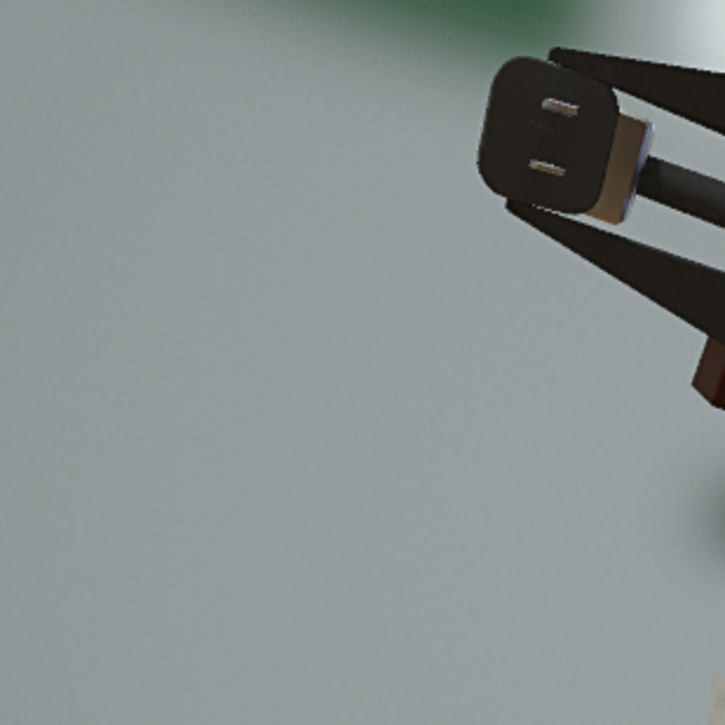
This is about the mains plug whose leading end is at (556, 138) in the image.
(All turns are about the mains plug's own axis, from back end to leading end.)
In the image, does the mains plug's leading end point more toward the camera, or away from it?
Toward

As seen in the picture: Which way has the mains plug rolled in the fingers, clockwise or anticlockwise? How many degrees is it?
Anticlockwise, 4 degrees

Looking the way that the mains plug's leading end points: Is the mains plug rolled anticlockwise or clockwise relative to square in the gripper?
Clockwise
